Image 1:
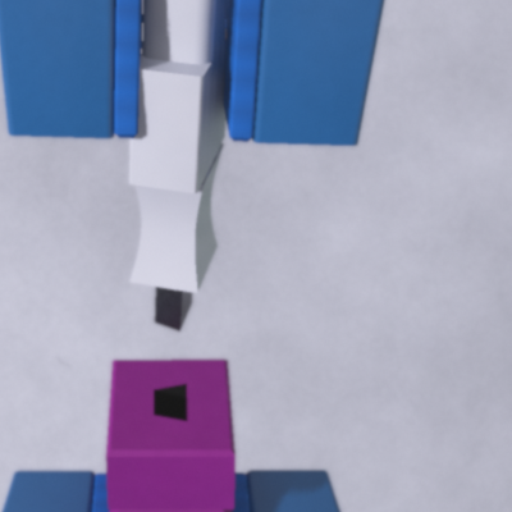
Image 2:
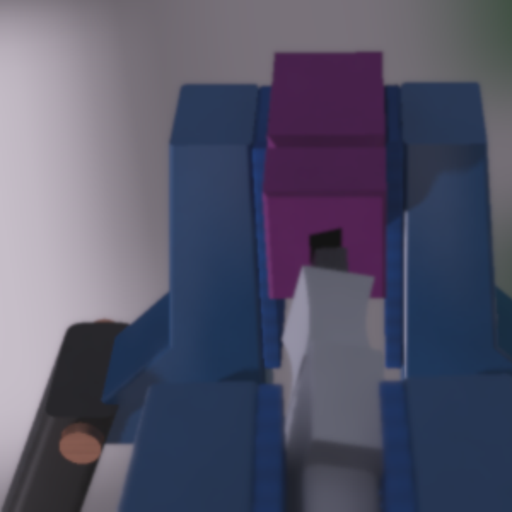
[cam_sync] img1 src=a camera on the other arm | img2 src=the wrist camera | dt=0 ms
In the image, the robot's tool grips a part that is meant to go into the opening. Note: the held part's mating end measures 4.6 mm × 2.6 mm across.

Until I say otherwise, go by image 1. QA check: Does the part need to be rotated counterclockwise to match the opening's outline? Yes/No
Yes
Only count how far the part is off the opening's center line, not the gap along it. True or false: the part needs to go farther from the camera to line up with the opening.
False
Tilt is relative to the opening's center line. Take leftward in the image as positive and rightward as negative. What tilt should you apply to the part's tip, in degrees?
-2°
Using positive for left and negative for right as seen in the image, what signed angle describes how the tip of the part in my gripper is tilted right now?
2°
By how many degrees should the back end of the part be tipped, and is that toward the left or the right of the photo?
2°, toward the left.
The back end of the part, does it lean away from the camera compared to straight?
Yes
